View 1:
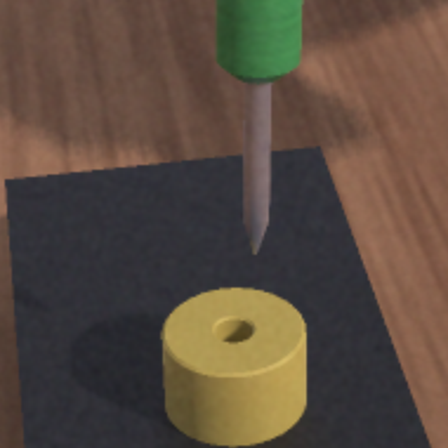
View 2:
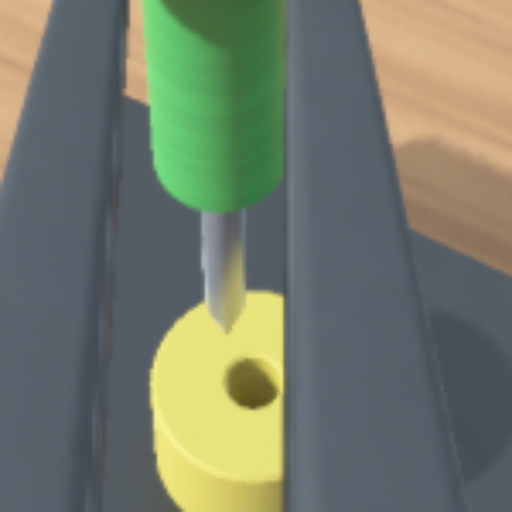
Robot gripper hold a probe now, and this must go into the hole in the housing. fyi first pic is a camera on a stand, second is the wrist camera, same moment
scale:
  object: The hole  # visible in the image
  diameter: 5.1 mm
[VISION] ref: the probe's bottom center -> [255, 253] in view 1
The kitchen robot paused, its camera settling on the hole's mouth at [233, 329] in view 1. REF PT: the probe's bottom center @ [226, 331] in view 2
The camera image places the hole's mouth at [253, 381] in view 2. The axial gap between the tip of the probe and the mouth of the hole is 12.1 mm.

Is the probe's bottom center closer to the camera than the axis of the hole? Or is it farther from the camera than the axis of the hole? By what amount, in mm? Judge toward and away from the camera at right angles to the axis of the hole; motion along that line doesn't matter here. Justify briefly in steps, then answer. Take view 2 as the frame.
View 2: bottom at [226, 331], hole at [253, 381]
View 1: bottom at [255, 253], hole at [233, 329]
Let g be the gap along the axis, d the offset away from view 2's camera, and s the offset to the right in view 2
s ≈ -2.3 mm
In view 2 it looks 4.1 mm out along the axis: 0.48 g + 0.87 d + 0.01 s = 4.1
In view 1 it looks 9.3 mm out along the axis: 0.8 g - 0.37 d + 0.48 s = 9.3
Solving: g = 12.1 mm, d = -1.9 mm
=> Closer, 1.9 mm

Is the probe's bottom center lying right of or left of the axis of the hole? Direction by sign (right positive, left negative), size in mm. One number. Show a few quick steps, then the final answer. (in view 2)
Bottom at [226, 331], hole at [253, 381]
Gap along the axis ≈ 12.1 mm
Pushed straight in, it lands at [228, 402]
Its miss has a component of 25.4 px left
Scale that way ≈ 10.99 px/mm
Offset = 25.4 / 10.99 = 2.3 mm
=> -2.3

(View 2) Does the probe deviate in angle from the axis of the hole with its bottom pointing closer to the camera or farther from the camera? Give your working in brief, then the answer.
If it were straight, the probe would be seen about 30° from end-on
It's seen about 28° from end-on
Its top leans 30 - 28 = 2° closer to the camera, so its bottom points farther from the camera
=> Farther

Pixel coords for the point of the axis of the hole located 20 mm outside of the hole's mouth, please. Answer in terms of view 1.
[230, 199]

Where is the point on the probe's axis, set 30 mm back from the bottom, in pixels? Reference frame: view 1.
[258, 44]

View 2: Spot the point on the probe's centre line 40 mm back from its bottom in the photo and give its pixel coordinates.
[217, 64]

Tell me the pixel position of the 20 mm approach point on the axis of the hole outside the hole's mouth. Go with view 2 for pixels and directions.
[251, 260]

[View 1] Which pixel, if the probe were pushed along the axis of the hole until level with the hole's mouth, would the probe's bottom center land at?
[256, 331]
